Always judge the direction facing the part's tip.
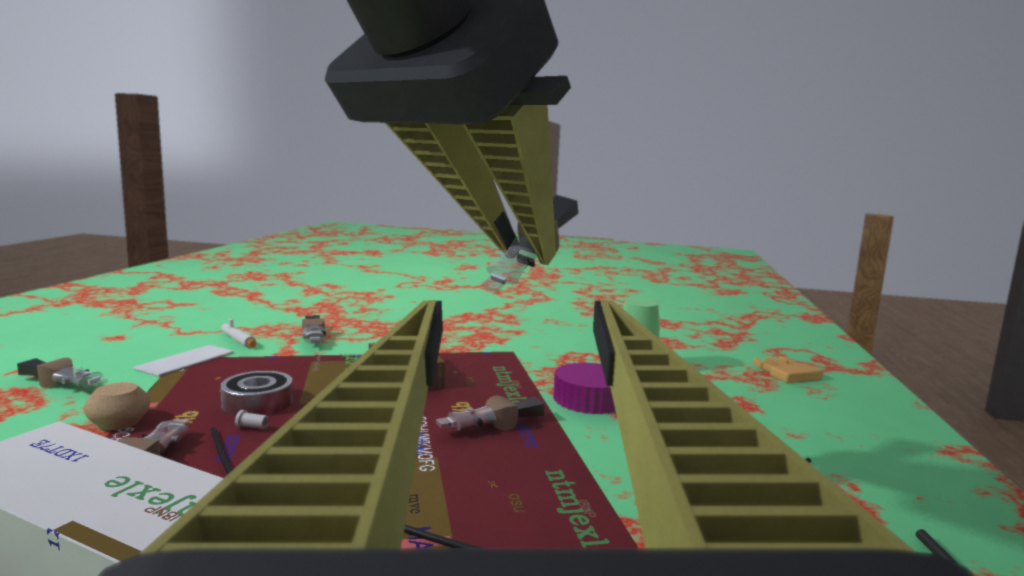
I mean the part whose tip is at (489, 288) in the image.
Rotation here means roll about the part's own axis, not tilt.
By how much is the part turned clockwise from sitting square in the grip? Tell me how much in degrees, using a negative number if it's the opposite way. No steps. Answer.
11
